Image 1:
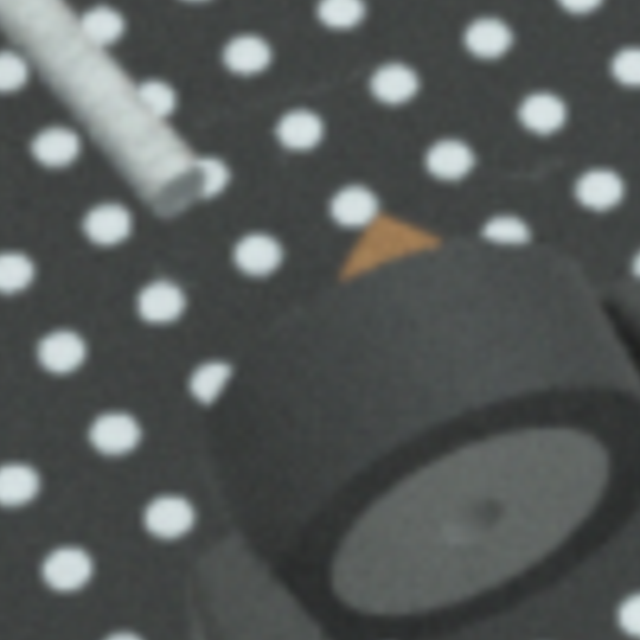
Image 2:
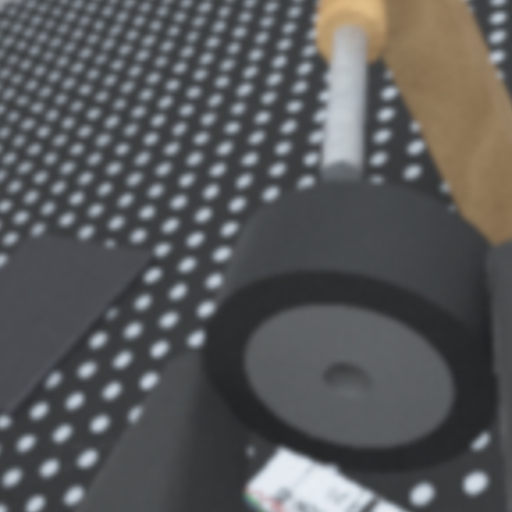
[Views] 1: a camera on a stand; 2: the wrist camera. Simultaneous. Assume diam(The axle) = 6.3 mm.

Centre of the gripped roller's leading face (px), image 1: (391, 371)
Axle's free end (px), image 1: (180, 191)
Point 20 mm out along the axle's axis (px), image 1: (299, 332)
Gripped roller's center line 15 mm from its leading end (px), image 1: (457, 497)
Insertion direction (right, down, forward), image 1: [-0.60, -0.68, 0.42]
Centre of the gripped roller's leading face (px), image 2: (373, 285)
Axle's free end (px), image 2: (341, 176)
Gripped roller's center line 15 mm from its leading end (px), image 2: (352, 363)
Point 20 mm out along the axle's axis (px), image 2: (336, 253)
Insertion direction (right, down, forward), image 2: [0.02, -0.63, 0.78]
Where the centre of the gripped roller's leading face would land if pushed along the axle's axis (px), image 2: (376, 175)
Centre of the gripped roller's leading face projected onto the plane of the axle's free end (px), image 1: (227, 177)
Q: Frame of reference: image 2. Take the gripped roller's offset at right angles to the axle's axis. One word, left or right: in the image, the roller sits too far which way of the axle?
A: right
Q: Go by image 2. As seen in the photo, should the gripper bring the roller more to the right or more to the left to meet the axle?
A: It should bring it more to the left.
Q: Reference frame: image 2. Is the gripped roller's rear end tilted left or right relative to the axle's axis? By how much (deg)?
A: Left, 9.3°
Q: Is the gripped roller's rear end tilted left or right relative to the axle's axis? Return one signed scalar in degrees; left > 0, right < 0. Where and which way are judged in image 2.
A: 9.3
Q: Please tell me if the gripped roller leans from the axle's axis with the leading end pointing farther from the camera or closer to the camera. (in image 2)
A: Closer
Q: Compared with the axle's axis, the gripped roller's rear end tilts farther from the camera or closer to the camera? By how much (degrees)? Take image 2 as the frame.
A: Farther, 6.4°
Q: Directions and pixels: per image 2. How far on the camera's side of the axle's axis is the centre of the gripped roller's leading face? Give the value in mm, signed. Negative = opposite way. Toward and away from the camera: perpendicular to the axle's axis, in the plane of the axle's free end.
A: 1
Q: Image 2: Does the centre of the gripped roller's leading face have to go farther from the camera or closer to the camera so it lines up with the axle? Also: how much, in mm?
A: Farther, 1 mm
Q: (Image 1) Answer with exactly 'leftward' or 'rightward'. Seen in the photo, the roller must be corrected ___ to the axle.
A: leftward
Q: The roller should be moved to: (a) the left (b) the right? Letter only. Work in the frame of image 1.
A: a
